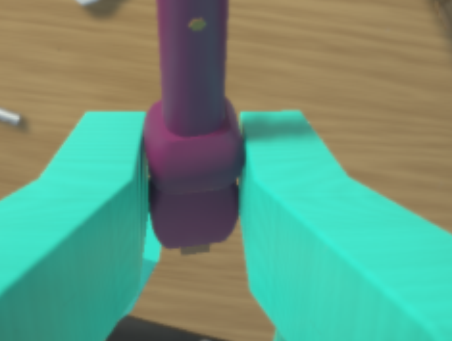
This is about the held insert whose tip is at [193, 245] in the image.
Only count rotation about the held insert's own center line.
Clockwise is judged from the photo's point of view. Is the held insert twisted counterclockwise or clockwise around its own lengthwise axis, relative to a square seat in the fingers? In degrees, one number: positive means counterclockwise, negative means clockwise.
8.5
